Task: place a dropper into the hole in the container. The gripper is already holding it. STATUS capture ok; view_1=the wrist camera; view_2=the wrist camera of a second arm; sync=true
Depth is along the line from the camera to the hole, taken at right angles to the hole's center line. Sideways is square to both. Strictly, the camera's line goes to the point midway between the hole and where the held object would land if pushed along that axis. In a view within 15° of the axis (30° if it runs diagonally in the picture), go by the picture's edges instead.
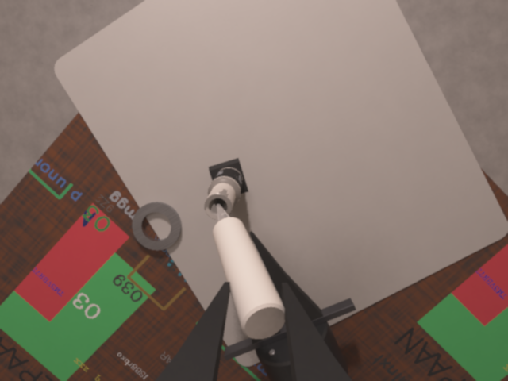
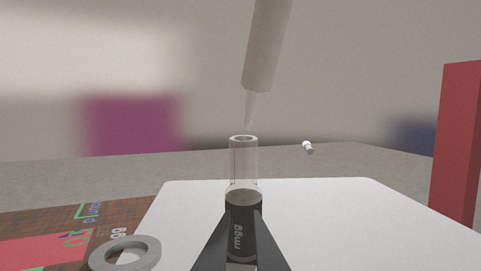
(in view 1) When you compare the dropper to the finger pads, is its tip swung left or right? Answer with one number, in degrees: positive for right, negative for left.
-17
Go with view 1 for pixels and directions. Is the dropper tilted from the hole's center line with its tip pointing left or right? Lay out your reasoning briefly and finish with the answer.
Tip at [218, 205]
50 mm back along its center line: [235, 248]
If it were straight, that would be at [206, 232]
The difference has a component of 33.4 px right
At about 1.93 px/mm, that's 33.4 / 1.93 = 17.3 mm
Its tail end leans asin(17.3 / 50) = 20° that way, so its tip points left
=> Left
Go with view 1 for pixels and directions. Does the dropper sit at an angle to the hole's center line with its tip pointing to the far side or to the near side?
Near side
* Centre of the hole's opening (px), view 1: [218, 207]
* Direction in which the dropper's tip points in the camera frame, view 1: [-0.28, -0.42, 0.87]
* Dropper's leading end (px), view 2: [245, 133]
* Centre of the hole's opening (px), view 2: [243, 138]
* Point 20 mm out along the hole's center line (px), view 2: [243, 107]
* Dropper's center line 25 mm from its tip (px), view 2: [253, 98]
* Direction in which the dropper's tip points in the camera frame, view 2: [-0.17, 0.84, 0.52]
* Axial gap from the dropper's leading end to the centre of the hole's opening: 3.0 mm
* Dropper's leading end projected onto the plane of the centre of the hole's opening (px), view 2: [245, 137]
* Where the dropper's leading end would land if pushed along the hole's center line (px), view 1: [218, 204]
